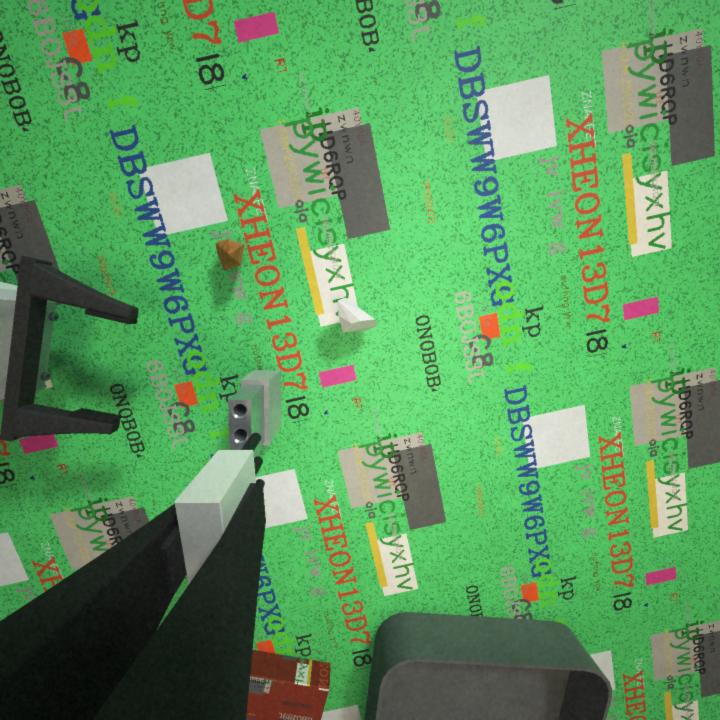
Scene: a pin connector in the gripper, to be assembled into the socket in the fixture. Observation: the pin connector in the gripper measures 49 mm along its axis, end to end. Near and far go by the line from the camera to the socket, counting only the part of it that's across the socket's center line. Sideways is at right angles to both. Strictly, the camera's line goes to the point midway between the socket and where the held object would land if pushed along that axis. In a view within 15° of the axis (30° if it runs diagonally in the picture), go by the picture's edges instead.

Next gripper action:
Tilt the pin connector's tail end 3.3 degrees to the right and 7.9 degrees nearer to the camera, pivoting on its tip. Twist it 2.1 degrees clockwise, as seen from its tail end. Shift the pin connector 13 mm to the left and 6 mm nearer to the camera. Then slide it straight in.
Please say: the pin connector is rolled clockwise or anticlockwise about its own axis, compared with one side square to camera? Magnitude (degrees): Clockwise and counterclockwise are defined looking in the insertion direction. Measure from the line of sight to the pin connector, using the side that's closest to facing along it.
anticlockwise, 30.0 degrees
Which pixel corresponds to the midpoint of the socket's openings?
[240, 435]
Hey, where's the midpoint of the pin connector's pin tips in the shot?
[258, 460]
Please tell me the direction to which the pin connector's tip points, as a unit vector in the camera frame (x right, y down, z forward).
[0.00, -0.23, 0.97]
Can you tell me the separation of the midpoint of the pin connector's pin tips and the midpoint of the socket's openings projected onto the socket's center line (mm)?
3 mm
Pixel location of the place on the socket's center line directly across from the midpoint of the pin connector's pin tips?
[238, 437]
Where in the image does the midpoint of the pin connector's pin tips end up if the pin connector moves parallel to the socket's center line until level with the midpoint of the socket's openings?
[259, 458]
